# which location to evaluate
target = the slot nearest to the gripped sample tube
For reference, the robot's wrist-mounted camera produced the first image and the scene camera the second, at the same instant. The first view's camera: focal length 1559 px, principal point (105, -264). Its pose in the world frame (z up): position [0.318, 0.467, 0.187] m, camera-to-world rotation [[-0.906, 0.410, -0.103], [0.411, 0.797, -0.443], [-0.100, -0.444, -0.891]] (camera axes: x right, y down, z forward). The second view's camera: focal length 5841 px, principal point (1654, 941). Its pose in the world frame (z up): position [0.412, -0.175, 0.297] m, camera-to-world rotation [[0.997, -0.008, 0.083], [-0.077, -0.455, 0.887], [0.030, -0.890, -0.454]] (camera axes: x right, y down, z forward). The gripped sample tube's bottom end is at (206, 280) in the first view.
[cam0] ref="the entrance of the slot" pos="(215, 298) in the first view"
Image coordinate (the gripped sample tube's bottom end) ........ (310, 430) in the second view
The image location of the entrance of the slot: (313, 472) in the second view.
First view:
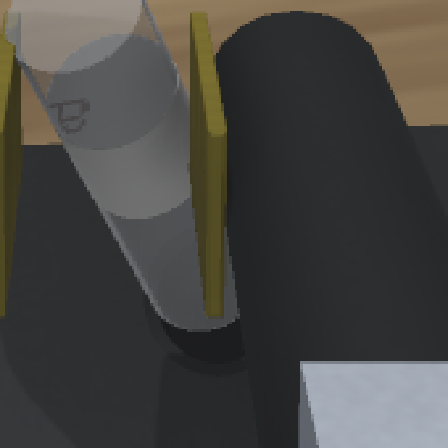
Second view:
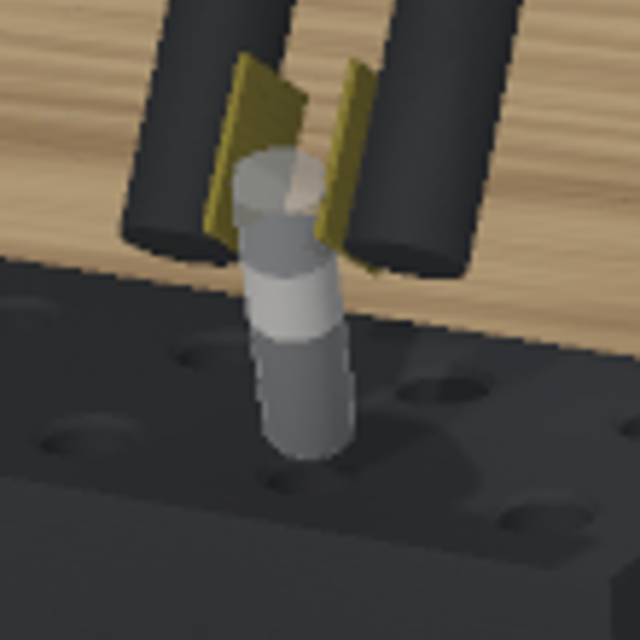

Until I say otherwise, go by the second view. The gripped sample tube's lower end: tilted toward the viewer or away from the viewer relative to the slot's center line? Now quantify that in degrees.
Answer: 24° away

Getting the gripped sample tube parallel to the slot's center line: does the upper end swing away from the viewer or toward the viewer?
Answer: away

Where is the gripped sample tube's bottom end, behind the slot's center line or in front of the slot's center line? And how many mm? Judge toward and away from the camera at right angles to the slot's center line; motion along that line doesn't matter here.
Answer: 1 mm in front

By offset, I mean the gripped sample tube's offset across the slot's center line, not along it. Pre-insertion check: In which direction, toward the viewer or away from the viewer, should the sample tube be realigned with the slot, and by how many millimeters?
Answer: Away from the viewer, 1 mm

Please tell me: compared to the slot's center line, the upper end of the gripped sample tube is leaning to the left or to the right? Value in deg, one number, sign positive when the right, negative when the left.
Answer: -2

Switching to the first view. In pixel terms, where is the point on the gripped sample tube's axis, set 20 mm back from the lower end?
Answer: (143, 155)

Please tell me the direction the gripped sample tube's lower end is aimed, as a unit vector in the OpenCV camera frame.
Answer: [0.29, 0.72, 0.64]

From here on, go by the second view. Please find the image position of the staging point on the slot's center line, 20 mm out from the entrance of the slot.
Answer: (300, 307)

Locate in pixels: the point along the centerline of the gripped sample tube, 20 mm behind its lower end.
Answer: (295, 304)

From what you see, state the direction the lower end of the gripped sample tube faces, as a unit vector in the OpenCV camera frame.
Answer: [-0.09, 0.63, 0.77]

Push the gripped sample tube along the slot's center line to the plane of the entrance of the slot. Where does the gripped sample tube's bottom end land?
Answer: (314, 476)

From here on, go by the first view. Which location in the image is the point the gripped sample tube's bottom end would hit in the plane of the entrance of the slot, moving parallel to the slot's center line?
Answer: (208, 288)

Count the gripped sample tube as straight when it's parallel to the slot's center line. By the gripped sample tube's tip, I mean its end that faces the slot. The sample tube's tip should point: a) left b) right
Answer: a
